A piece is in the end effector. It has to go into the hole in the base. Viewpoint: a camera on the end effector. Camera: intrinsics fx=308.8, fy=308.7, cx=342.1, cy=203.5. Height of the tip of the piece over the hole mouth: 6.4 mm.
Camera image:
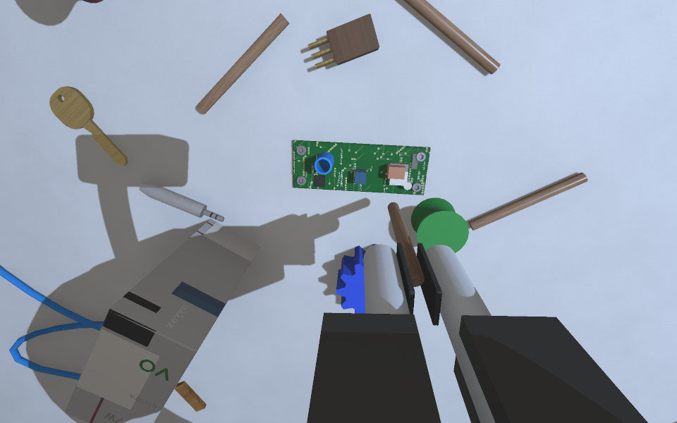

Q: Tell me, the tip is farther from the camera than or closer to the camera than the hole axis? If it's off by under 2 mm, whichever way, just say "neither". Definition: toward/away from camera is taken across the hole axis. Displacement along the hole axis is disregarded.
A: farther

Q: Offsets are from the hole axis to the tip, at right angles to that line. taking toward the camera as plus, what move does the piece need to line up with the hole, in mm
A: +23 mm

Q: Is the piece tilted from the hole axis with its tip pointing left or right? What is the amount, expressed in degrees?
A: 0°

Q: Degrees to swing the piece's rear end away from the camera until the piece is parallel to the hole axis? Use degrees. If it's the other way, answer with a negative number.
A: 0

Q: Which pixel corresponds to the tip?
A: [393, 207]

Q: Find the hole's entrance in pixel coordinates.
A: [323, 166]

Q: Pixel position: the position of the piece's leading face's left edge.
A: [387, 207]

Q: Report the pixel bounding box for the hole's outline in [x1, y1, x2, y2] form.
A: [316, 159, 329, 172]

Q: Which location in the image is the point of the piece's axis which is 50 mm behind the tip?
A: [406, 250]

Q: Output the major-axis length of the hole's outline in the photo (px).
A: 14 px

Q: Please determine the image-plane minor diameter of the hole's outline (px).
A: 13 px

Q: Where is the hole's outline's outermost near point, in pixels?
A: [322, 159]

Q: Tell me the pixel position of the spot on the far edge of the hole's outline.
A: [323, 172]

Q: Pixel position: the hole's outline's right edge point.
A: [330, 166]

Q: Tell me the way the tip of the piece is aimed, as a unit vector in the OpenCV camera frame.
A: [0.04, -0.35, 0.94]

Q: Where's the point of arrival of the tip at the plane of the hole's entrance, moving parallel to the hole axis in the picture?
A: [392, 203]

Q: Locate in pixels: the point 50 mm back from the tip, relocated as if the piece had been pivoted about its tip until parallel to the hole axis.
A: [406, 250]
